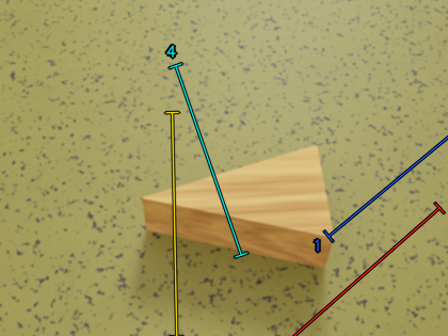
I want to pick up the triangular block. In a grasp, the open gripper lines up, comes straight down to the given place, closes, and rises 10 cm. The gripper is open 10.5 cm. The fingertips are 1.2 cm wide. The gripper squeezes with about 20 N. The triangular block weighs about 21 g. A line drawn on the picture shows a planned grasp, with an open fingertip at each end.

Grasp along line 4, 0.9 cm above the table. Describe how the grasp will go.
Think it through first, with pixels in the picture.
Open fingertips: (175, 65) and (241, 255)
Way in: clear.
The fingers overlap it by 1.4 cm from their tips.
Width at the pads: 2.3 cm
Once gripped, the pads press on it about 15° from head-on.
Weight: about 21 g
Center of mass: (261, 208), 1.3 cm horizontally from the middle of where it's gripped
The pads can hold that.
Answer: It's held firmly, and lifts cleanly.
